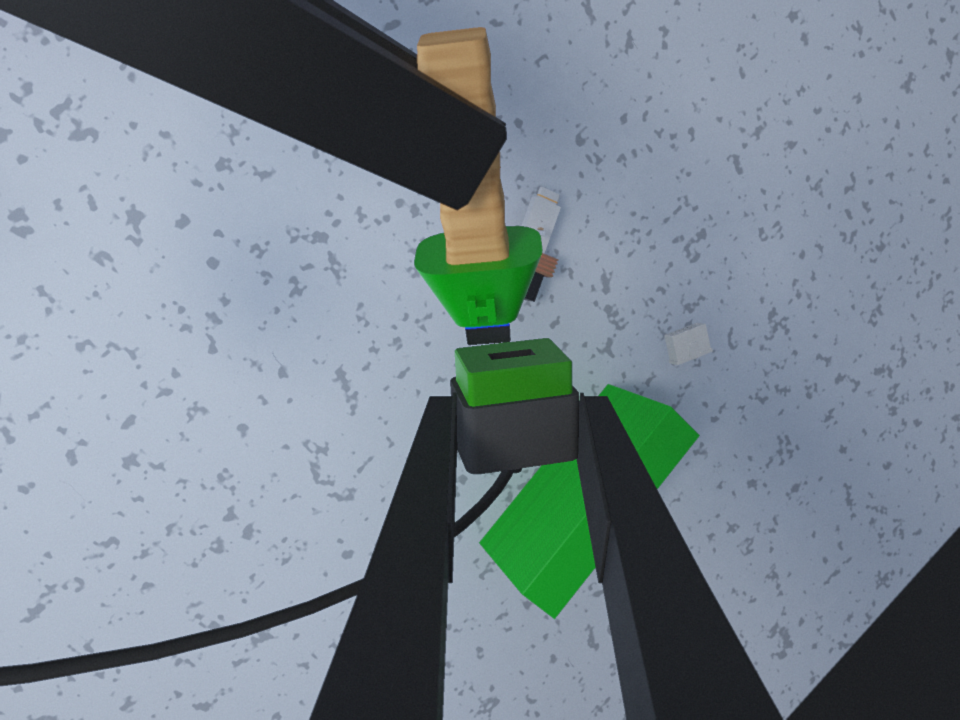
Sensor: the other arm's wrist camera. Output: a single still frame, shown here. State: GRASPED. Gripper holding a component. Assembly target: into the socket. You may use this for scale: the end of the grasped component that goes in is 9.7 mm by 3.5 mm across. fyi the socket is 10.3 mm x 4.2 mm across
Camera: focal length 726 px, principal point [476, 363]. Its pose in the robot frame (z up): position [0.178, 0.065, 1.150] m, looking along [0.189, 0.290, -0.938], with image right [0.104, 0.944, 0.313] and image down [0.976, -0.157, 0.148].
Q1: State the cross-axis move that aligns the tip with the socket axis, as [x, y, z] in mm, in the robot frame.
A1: [-0.1, 5.4, -0.6]
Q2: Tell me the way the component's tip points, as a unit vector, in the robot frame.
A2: [0.91, 0.14, -0.38]
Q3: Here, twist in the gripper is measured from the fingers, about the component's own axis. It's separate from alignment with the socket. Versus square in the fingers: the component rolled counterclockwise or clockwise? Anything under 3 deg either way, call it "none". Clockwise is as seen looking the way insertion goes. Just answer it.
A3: clockwise
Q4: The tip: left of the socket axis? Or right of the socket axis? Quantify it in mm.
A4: left, 5 mm
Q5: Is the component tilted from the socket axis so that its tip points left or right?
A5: right
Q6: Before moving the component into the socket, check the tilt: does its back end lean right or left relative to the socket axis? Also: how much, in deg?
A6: left, 4 deg
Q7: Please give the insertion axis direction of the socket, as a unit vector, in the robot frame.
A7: [0.98, 0.00, -0.18]
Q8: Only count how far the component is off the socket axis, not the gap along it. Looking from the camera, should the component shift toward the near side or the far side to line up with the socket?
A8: Far side
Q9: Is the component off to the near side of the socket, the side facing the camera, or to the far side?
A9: near
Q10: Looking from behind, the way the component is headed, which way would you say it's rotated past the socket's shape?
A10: Clockwise.
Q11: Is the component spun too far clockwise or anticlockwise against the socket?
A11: clockwise
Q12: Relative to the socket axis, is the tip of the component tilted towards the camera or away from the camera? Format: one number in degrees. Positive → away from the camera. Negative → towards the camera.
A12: +14
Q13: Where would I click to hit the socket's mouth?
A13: [511, 354]
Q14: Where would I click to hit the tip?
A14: [489, 339]
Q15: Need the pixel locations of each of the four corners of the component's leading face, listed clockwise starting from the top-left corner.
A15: [468, 337], [509, 333], [509, 342], [468, 345]
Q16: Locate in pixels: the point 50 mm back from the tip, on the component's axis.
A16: [461, 113]
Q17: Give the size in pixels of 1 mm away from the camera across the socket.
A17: 1.5
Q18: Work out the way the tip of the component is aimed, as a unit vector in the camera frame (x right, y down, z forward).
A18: [0.11, 0.81, 0.57]
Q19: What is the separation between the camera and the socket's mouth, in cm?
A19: 16.6 cm
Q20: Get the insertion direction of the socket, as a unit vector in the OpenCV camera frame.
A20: [0.05, 0.93, 0.36]
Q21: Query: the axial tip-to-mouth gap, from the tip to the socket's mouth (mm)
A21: 5 mm
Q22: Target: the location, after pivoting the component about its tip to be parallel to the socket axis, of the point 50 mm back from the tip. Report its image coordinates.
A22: [479, 102]
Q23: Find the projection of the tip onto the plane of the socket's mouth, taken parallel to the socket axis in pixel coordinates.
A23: [490, 358]
